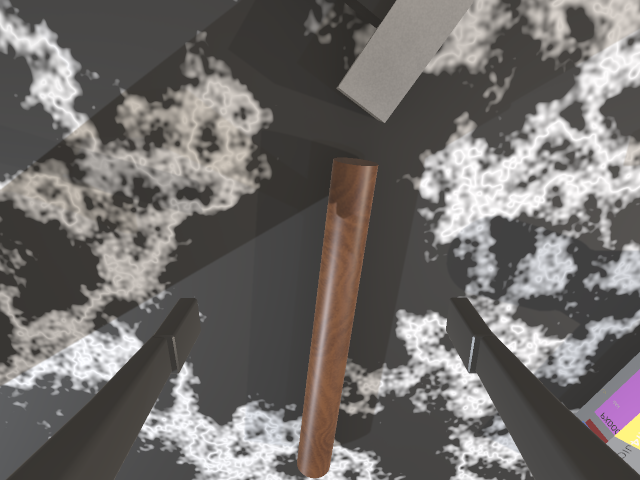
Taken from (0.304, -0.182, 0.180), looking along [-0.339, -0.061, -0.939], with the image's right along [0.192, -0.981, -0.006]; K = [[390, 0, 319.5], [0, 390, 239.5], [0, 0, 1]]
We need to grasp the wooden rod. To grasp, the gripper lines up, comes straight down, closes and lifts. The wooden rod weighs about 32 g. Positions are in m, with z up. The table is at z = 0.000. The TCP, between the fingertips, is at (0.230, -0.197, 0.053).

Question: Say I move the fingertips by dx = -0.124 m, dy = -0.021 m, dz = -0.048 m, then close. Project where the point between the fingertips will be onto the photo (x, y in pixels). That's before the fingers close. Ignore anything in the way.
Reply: (317, 456)

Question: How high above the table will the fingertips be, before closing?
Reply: 0.006 m

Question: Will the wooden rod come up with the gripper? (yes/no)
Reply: yes

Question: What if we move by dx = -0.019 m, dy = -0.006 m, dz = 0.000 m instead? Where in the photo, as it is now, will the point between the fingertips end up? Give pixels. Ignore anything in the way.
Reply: (329, 359)

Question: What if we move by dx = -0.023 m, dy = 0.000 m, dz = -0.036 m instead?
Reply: (313, 317)

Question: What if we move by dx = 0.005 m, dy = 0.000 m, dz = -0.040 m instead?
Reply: (324, 260)
